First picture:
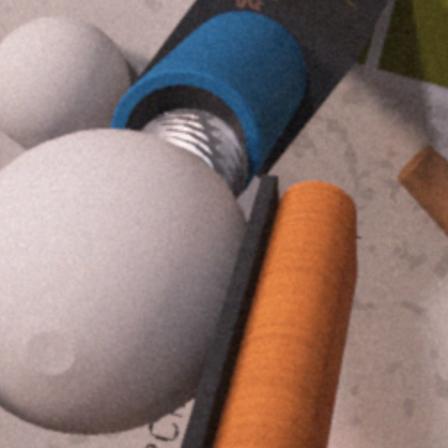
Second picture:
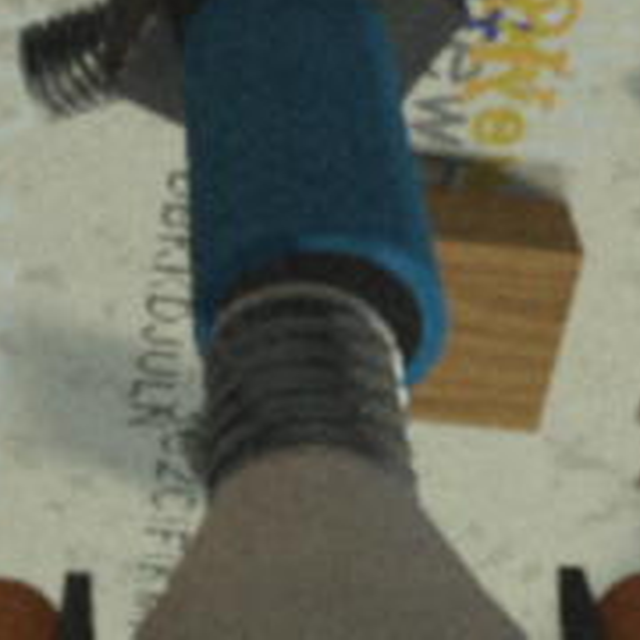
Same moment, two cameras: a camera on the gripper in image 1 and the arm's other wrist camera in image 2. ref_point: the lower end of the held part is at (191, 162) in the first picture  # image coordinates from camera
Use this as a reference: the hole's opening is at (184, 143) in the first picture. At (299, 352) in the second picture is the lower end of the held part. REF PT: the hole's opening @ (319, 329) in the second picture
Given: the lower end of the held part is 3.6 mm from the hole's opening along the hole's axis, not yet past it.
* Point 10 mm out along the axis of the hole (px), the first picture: (164, 168)
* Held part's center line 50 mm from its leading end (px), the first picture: (64, 334)
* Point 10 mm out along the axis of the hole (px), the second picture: (331, 426)
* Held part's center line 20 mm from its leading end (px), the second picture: (318, 571)
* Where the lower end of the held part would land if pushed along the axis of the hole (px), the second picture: (295, 318)
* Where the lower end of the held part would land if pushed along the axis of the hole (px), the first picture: (198, 153)
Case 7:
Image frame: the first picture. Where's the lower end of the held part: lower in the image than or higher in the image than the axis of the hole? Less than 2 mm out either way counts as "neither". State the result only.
neither
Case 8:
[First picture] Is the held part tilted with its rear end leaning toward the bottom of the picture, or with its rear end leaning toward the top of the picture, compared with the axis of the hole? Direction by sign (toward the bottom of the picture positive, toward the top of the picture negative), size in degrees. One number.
0
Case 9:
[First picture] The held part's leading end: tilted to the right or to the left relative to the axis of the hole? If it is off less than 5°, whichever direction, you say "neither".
neither
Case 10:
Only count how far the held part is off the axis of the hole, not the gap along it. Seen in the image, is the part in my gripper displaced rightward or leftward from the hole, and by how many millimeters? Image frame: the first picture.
Rightward, 2 mm
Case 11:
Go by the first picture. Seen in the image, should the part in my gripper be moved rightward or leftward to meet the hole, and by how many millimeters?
Leftward, 2 mm
